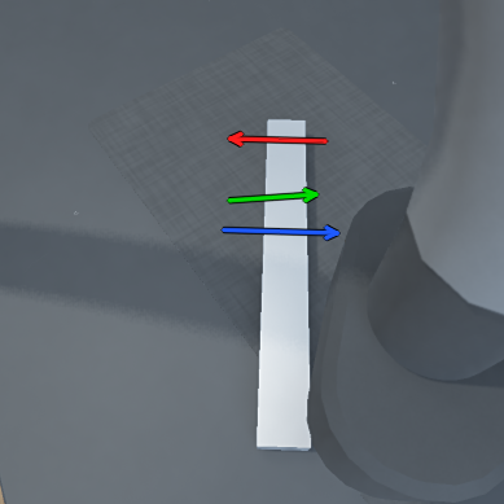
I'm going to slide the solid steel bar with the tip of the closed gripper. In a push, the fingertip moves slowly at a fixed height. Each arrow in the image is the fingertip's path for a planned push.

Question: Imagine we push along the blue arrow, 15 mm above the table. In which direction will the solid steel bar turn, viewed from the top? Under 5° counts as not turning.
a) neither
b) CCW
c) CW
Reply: c
